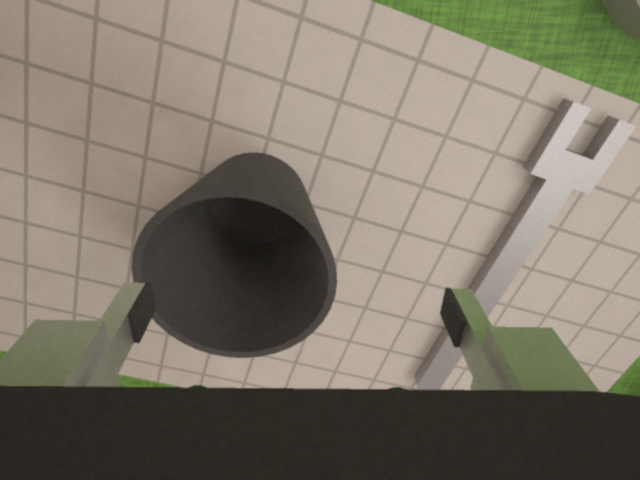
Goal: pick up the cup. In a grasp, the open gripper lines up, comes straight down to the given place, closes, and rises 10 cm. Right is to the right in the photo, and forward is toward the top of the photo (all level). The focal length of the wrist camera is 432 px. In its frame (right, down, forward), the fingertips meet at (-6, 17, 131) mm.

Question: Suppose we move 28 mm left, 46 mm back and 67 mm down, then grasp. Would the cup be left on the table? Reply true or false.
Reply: false
